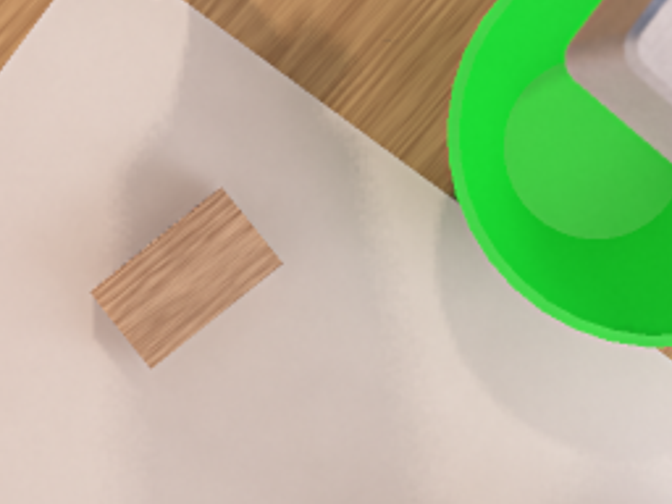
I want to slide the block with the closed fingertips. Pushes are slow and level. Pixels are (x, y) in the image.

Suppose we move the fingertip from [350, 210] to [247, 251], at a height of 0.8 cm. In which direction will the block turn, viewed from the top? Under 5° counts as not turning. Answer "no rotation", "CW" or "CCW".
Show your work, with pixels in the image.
In the image, it goes mostly left.
The center of mass is at [185, 276].
The push's line passes through the center of mass.
Pushing left, through the center of mass, slides it with almost no turn.
Answer: no rotation
